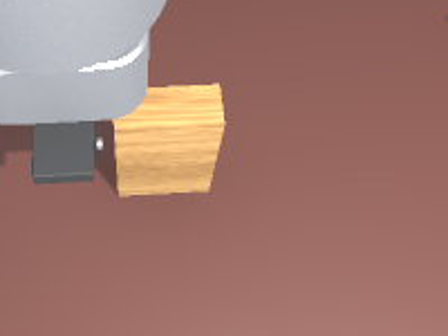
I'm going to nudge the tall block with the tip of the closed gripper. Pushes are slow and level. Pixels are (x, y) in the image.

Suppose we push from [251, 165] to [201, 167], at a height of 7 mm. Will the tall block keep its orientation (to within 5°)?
Yes.
